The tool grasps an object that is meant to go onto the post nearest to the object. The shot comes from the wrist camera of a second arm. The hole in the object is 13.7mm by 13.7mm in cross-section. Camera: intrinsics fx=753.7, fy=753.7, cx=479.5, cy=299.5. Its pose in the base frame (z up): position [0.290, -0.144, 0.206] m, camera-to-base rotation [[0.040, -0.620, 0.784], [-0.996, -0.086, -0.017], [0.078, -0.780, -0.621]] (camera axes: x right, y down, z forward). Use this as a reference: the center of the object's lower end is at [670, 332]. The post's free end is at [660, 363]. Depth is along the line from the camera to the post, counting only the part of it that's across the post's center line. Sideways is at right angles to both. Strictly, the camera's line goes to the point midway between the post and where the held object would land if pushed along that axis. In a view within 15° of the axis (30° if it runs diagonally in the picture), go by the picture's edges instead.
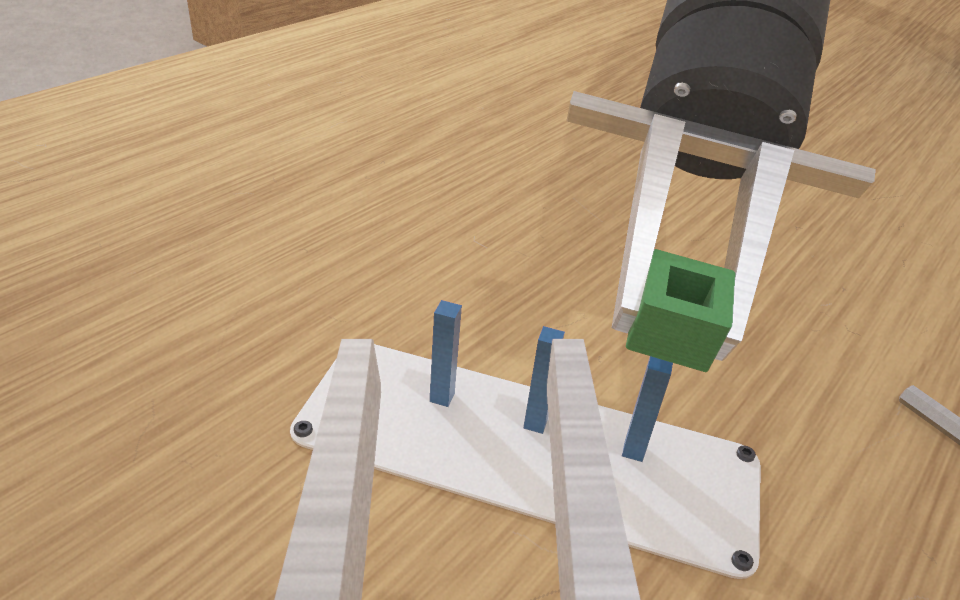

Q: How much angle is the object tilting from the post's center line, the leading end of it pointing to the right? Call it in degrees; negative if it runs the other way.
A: -5

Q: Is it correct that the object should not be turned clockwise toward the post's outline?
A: No

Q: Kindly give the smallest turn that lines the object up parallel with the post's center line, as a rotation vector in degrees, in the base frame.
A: [-3, 7, 0]

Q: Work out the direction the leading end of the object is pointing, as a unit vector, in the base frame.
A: [0.12, 0.05, -0.99]

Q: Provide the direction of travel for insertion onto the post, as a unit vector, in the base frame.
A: [0.00, 0.00, -1.00]

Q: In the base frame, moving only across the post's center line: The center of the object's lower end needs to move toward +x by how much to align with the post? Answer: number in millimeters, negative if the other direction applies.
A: -1.3

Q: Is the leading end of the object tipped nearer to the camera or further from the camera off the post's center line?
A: further

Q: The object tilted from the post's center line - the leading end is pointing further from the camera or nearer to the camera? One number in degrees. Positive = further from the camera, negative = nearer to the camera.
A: 5

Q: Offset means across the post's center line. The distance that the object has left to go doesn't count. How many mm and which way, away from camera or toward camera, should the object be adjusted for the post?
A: 1.4 mm toward the camera.

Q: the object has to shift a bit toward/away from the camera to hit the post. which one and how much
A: toward, 1.4 mm
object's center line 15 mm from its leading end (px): [685, 298]
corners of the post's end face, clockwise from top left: [650, 353], [673, 359], [671, 374], [647, 368]
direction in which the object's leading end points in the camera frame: [-0.13, 0.70, 0.71]
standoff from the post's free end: 12.2 mm
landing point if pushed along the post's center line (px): [661, 361]
